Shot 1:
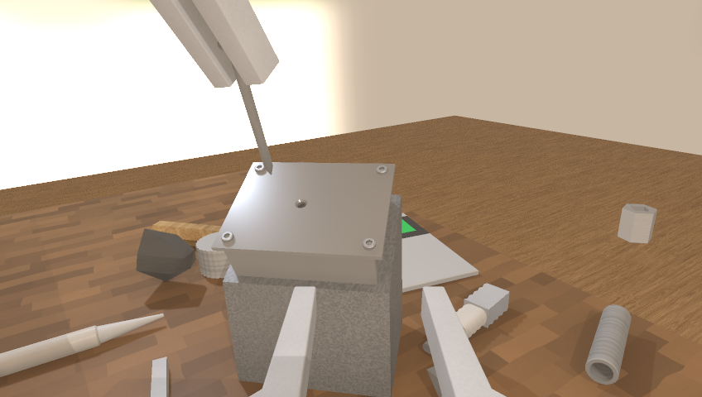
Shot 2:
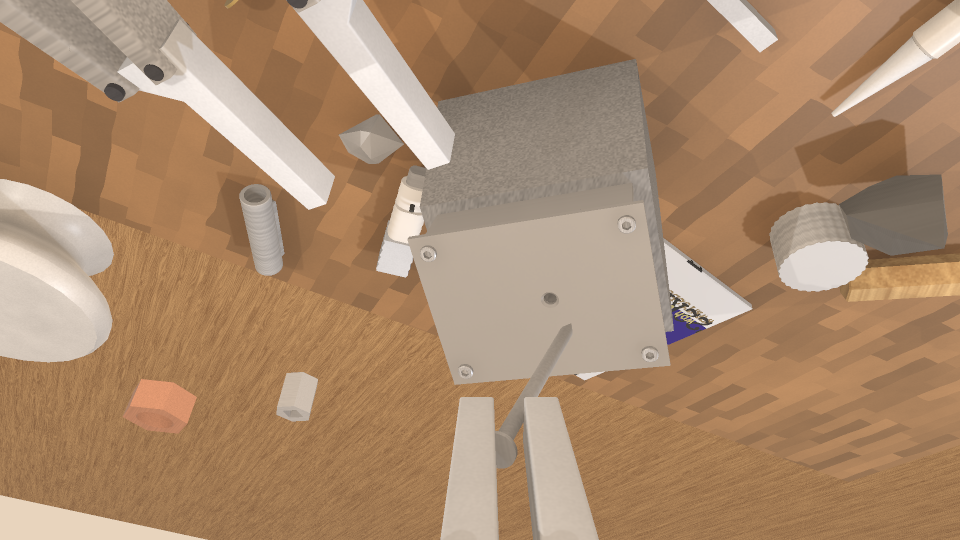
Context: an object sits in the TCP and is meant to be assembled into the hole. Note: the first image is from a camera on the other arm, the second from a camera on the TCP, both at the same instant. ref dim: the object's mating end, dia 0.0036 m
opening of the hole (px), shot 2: [549, 300]
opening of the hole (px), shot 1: [301, 203]
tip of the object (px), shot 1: [271, 174]
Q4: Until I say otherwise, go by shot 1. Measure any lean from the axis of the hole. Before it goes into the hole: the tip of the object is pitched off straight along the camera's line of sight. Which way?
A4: Away from the lens
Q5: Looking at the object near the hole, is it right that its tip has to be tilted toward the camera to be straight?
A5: Yes
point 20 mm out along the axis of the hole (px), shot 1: [291, 169]
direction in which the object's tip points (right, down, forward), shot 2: [0.34, -0.30, 0.89]
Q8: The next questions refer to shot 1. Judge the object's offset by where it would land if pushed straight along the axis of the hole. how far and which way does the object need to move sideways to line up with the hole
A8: 9 mm right
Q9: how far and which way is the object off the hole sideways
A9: 9 mm left
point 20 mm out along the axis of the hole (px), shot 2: [542, 336]
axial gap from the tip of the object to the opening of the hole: 19 mm
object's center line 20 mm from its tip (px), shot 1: [261, 141]
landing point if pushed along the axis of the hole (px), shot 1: [281, 206]
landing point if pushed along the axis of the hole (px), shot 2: [575, 290]
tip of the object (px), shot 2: [570, 324]
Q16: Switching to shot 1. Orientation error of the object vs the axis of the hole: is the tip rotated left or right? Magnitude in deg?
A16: 1.1° left
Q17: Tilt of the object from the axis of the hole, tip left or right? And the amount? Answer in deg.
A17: 1.1° left
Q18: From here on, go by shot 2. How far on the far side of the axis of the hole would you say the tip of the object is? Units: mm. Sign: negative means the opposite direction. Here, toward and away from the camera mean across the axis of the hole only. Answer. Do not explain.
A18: -5
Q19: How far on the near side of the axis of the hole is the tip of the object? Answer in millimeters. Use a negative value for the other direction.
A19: 5
